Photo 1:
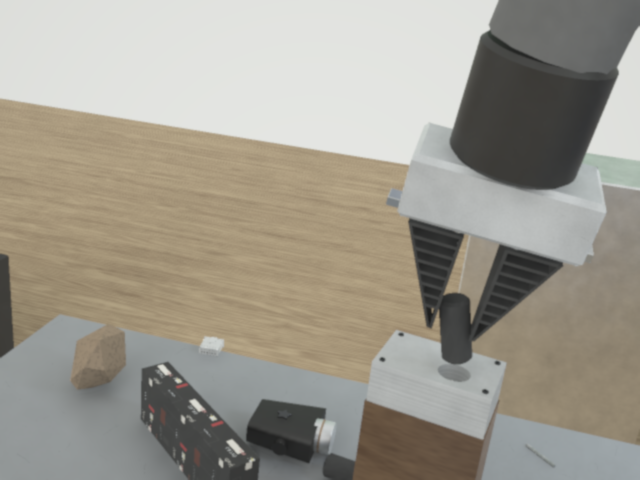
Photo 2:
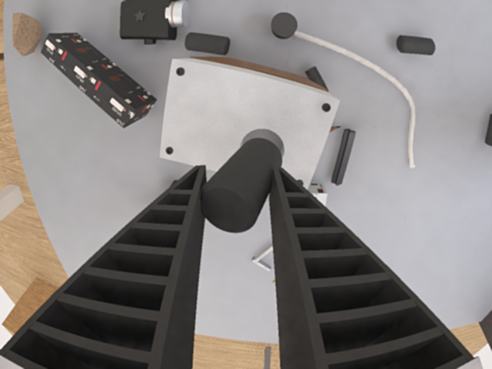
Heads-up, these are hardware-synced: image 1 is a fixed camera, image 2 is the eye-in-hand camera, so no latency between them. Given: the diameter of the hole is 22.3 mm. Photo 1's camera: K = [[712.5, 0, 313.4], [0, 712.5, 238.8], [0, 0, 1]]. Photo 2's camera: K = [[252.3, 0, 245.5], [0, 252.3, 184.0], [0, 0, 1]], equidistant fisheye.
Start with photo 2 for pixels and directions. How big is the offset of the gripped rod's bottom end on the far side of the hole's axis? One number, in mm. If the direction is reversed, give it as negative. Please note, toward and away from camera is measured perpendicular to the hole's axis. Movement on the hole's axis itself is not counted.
0
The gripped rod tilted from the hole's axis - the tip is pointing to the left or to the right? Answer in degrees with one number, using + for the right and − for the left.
12
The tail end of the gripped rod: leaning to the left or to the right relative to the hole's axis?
Left
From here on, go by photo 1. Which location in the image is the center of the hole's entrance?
(454, 372)
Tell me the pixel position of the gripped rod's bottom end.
(457, 358)
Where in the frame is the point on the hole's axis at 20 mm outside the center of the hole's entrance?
(459, 346)
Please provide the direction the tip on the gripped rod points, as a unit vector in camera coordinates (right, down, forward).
[0.11, 0.94, 0.33]
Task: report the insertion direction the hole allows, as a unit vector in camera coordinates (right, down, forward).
[-0.10, 0.93, 0.36]
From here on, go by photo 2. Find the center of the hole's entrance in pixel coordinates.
(262, 150)
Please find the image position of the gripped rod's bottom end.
(261, 157)
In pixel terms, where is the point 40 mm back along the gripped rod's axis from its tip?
(230, 203)
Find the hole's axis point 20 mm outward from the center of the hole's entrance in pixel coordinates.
(260, 166)
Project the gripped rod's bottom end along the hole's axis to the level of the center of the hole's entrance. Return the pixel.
(262, 149)
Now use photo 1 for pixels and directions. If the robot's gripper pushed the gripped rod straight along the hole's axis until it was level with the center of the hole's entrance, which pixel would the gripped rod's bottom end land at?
(454, 372)
